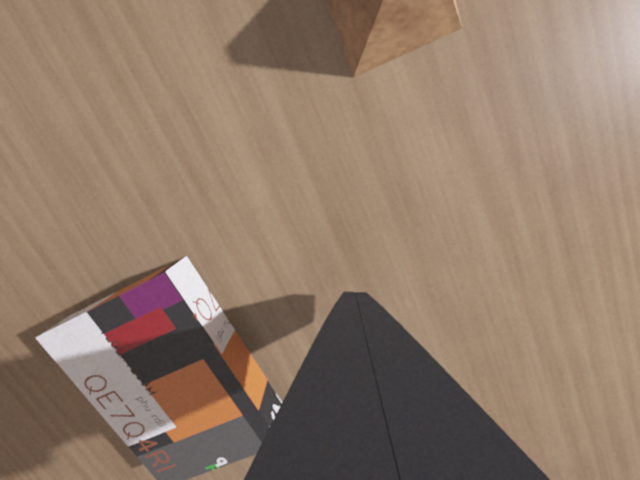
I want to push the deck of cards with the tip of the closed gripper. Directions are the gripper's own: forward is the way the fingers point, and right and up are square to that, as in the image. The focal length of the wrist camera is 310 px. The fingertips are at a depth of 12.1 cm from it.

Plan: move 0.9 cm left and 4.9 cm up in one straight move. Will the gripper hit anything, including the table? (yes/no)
no
